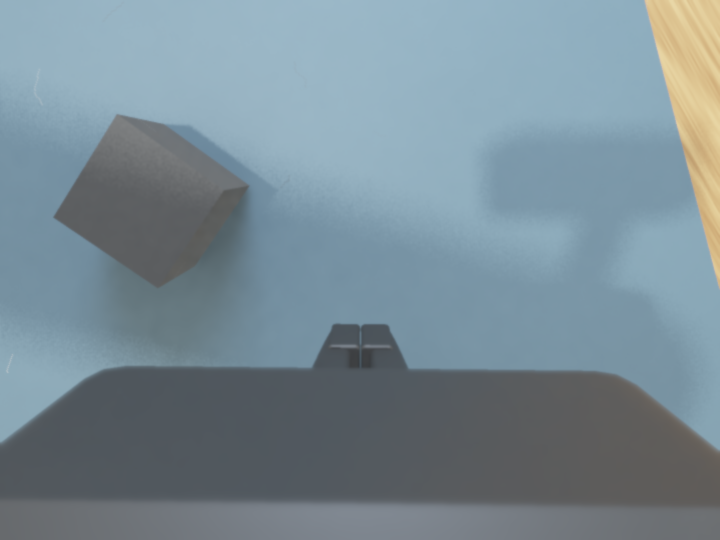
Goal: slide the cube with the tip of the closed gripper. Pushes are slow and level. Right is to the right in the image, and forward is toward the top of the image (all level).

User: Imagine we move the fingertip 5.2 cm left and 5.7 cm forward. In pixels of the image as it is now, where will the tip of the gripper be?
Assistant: (187, 166)

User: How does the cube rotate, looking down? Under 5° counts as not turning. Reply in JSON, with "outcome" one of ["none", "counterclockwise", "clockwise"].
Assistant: {"outcome": "counterclockwise"}

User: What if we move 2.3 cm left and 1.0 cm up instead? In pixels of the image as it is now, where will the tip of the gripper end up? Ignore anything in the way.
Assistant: (283, 360)

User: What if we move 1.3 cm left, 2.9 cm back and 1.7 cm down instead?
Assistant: (324, 409)
